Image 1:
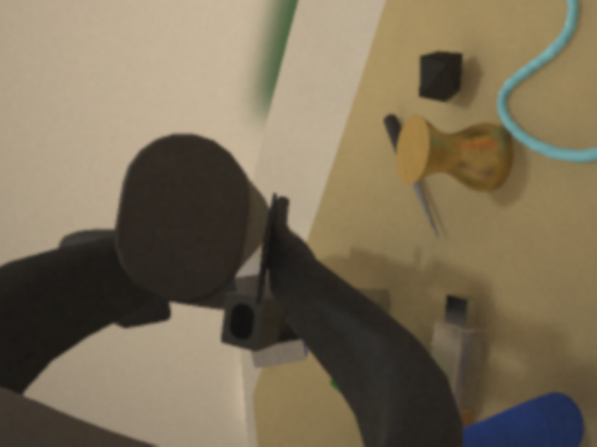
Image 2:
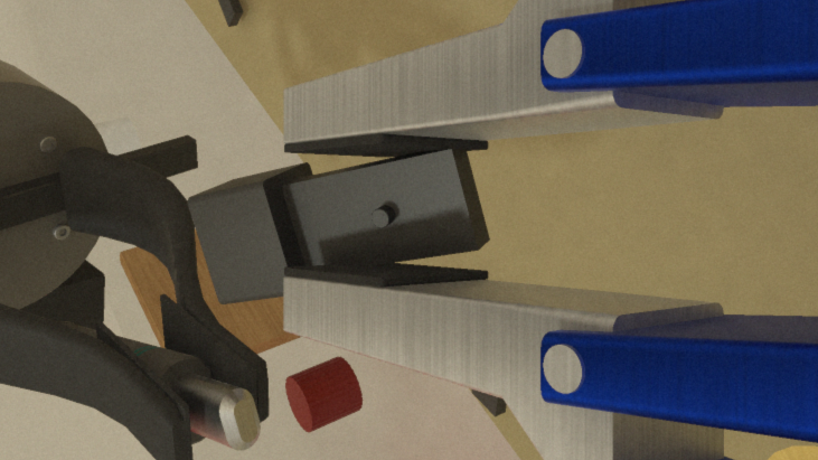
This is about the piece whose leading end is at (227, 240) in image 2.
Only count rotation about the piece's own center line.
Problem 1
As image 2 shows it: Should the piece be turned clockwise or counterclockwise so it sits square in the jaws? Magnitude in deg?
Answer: clockwise, 16 degrees
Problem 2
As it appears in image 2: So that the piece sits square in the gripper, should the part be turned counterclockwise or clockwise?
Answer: clockwise
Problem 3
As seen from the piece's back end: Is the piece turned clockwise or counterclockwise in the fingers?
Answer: counterclockwise
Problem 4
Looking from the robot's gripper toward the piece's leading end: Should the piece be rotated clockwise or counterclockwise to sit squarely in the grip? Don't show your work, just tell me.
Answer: clockwise
